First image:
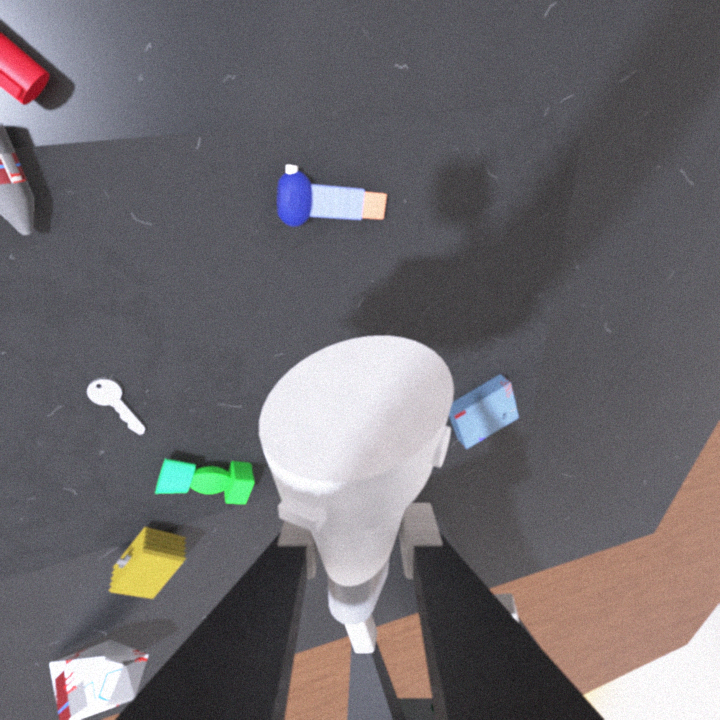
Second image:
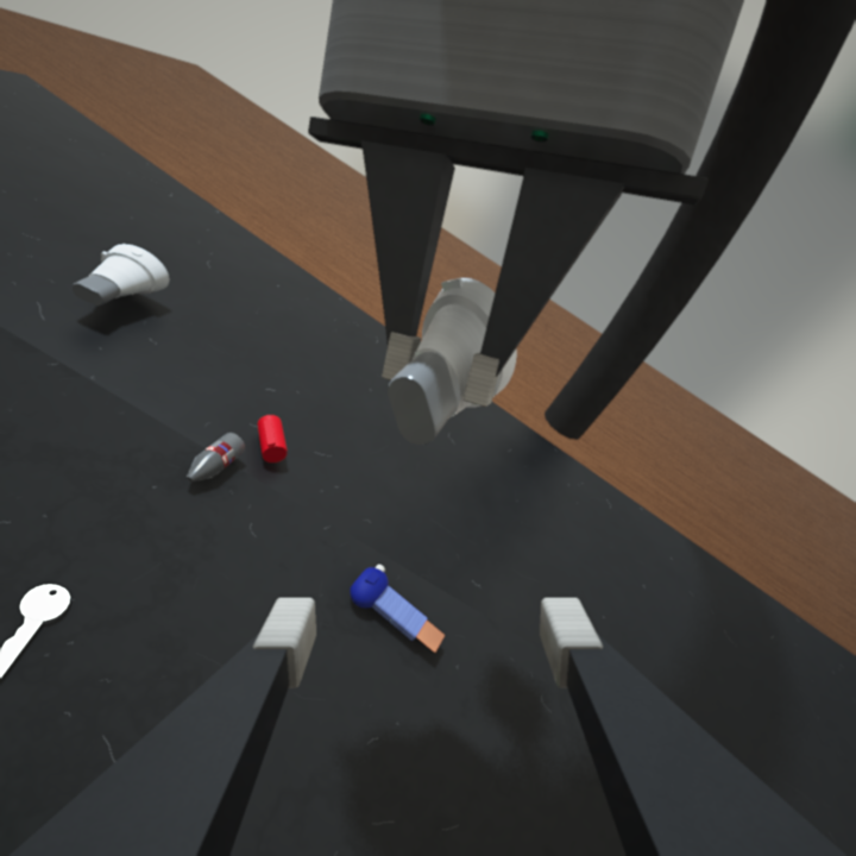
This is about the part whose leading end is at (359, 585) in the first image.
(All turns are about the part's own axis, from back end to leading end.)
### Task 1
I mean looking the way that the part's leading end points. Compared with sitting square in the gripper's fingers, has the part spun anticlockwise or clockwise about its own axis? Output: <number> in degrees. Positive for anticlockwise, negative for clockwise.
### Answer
-24
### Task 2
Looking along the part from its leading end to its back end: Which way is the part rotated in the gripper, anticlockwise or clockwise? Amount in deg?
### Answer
anticlockwise, 24°
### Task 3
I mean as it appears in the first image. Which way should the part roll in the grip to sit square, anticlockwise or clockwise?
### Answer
anticlockwise
